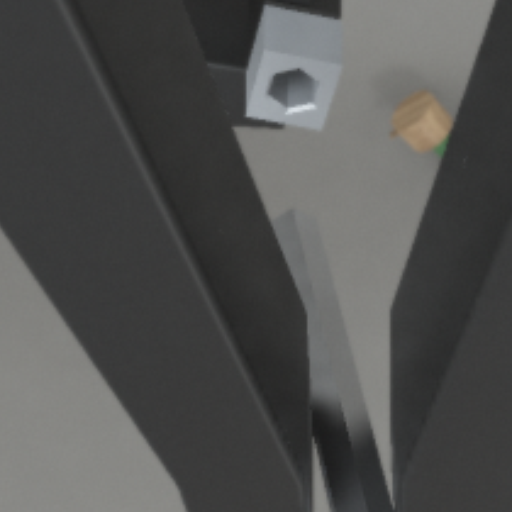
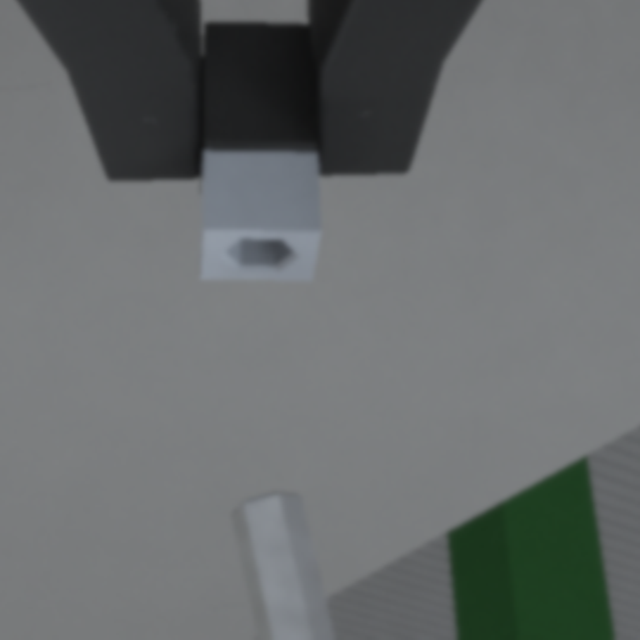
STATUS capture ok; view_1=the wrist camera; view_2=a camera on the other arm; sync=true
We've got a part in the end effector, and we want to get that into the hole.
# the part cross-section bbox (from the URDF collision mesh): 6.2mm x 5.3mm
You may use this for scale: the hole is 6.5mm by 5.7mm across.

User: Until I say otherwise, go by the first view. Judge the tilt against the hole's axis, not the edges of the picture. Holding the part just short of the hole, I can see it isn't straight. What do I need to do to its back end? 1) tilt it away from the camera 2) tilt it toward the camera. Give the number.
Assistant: 1
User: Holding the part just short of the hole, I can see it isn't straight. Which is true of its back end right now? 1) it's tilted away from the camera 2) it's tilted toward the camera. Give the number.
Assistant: 2
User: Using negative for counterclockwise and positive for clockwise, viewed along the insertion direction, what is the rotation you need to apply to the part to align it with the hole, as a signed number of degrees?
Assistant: +13.9°
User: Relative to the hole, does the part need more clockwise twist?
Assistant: Yes.
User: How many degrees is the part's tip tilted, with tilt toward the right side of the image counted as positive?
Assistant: -8.0°
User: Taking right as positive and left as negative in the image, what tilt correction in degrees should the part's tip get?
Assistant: 8.0°
